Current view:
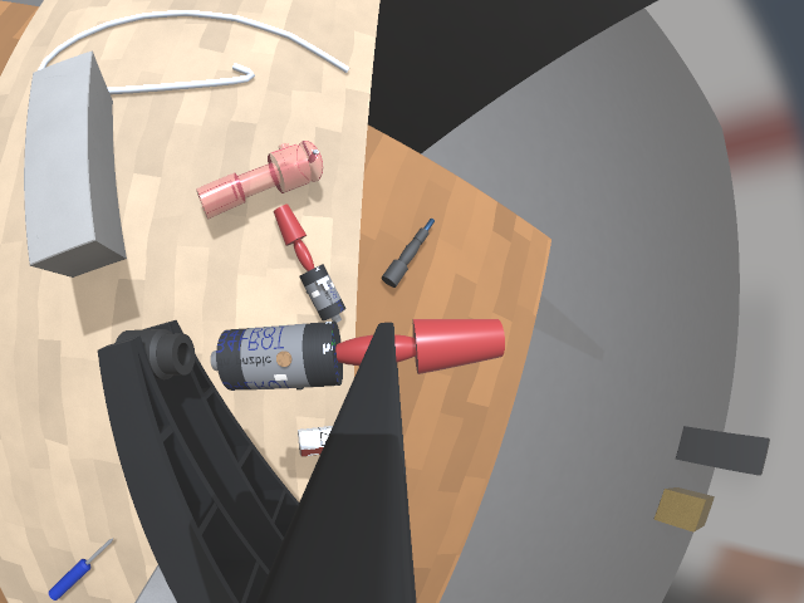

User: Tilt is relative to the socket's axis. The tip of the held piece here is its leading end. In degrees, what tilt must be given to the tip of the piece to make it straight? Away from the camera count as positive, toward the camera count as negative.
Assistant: +3.1°
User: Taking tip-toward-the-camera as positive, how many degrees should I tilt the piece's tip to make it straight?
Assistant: -3.1 degrees
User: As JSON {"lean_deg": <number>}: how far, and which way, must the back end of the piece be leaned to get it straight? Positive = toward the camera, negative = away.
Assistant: {"lean_deg": 3.1}
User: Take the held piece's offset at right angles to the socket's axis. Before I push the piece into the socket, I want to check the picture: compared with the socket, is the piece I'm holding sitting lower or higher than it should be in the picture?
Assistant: lower
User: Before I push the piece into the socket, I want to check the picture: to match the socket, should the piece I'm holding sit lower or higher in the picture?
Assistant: higher
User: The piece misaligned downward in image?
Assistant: Yes
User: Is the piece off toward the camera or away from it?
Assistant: away
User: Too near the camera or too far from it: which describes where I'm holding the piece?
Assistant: Too far from it.
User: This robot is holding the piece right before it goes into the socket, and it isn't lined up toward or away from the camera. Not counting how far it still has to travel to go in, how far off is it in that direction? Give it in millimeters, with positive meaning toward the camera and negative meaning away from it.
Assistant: -3 mm
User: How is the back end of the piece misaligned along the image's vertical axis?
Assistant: Tilted up
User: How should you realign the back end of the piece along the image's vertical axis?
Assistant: Tilt it down
